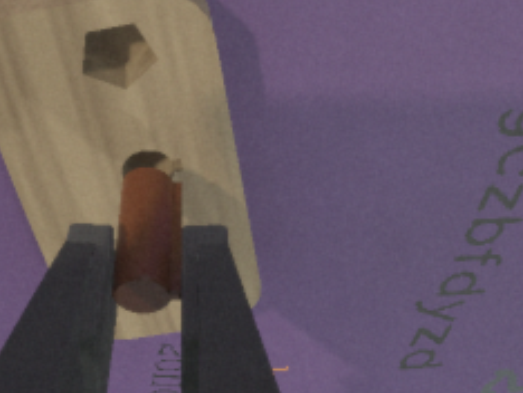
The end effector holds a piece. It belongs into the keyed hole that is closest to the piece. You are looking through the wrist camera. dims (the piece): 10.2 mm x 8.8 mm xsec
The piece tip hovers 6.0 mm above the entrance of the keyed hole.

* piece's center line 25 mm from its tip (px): [141, 297]
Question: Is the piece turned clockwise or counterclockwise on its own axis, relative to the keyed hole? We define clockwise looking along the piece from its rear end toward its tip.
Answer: clockwise
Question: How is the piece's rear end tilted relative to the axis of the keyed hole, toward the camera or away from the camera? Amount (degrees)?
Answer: away, 0.5 degrees
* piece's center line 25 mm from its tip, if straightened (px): [155, 295]
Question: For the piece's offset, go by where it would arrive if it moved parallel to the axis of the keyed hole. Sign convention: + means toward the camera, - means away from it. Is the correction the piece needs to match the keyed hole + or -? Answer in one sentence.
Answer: The correction is -.
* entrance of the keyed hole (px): [148, 170]
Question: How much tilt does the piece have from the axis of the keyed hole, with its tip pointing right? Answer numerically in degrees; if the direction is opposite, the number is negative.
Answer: 4.5
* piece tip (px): [147, 184]
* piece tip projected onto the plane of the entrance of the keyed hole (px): [146, 162]
